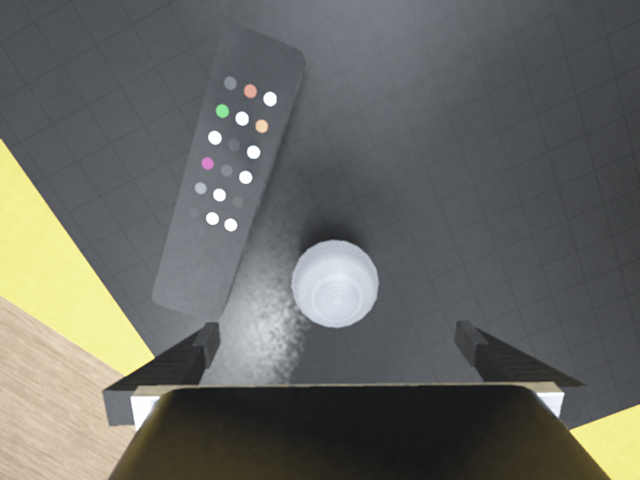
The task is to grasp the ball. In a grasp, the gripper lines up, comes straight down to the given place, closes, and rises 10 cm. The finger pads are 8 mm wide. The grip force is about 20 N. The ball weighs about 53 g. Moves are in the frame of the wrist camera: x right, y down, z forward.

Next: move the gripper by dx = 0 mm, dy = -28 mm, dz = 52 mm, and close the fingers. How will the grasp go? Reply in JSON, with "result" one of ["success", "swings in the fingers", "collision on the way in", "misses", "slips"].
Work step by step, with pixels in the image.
Open fingertips: [245, 262] and [421, 261]
Their height above the table: 42 mm
Way in: clear.
The fingers overlap it by 8 mm from their tips.
They meet a corner or a slope.
That's too steep for friction to hold.
Answer: {"result": "slips"}
